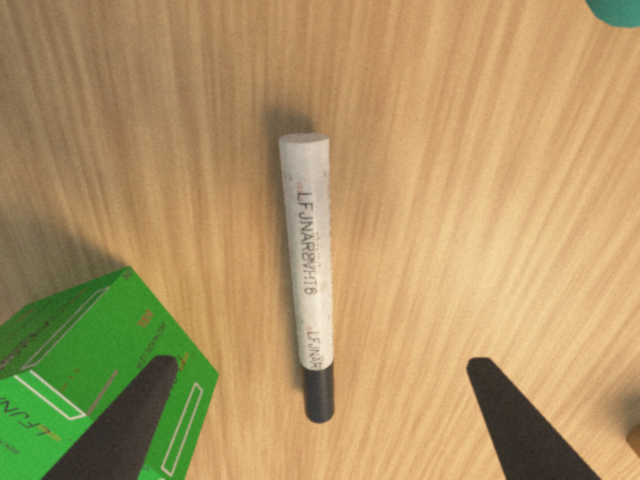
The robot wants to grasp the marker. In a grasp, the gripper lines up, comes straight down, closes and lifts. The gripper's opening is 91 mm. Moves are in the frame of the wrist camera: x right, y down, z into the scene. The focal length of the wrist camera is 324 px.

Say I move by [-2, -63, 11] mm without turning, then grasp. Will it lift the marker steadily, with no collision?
Yes

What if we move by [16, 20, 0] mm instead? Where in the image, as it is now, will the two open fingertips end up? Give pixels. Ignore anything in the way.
[227, 427] and [517, 429]

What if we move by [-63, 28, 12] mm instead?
[15, 427] and [272, 429]

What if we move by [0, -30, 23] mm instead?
[203, 261] and [439, 262]

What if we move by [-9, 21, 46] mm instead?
[202, 369] and [400, 371]
